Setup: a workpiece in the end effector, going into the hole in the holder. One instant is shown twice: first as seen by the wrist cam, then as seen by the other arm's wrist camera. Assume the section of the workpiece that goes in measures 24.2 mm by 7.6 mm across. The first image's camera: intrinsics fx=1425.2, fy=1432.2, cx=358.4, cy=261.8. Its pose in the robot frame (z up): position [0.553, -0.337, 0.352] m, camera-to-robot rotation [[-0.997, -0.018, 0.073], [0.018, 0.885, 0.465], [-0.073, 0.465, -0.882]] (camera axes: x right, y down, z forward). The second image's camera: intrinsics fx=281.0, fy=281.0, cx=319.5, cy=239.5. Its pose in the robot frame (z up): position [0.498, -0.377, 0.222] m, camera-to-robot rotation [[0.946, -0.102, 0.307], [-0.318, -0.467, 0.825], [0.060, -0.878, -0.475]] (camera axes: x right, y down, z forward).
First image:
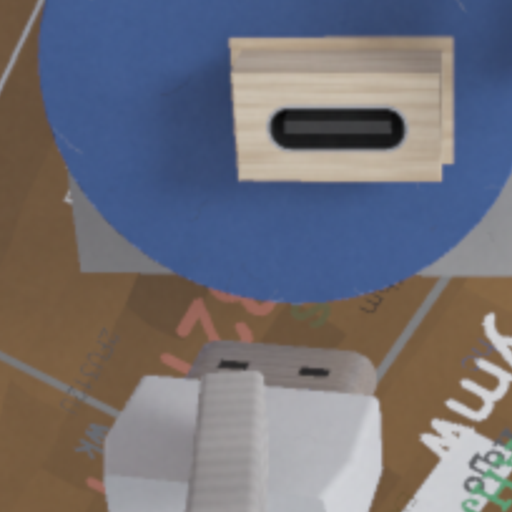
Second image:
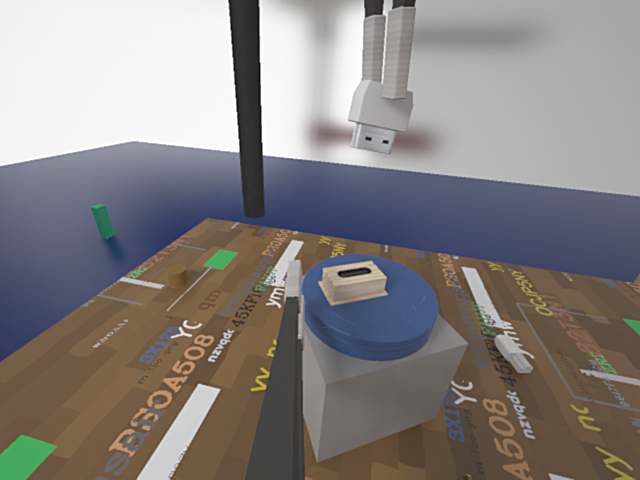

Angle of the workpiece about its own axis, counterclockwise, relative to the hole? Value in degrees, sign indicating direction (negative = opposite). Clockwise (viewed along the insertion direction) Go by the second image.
+0.6
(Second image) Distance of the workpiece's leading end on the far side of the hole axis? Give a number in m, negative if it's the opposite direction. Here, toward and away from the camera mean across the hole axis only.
+0.001
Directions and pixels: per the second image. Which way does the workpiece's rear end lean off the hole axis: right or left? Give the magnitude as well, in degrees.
right, 6.2 degrees
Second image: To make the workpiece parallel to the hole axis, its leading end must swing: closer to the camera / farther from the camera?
farther
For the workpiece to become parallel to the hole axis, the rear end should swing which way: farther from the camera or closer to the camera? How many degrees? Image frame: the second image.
closer, 6.1 degrees
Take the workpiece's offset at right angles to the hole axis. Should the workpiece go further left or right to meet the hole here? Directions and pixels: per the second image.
right
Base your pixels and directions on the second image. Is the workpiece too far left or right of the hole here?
left
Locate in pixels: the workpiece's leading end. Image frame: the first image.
(287, 368)
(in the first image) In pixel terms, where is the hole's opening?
(337, 128)
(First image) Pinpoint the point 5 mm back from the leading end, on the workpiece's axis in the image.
(277, 390)
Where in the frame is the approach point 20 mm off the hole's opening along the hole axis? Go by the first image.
(326, 174)
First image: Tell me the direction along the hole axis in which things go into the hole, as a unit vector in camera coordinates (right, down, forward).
[0.07, -0.46, 0.88]
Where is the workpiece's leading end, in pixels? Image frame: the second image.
(370, 150)
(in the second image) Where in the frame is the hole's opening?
(354, 272)
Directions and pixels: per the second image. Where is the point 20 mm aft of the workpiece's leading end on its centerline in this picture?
(380, 110)
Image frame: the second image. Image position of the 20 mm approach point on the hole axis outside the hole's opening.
(358, 246)
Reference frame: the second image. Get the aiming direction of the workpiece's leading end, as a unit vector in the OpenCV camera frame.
[-0.19, 0.90, 0.39]
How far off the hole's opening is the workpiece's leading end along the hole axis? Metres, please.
0.080 m
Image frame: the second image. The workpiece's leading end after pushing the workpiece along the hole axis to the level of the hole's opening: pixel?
(353, 271)
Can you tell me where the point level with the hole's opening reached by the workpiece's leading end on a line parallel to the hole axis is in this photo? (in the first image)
(339, 133)
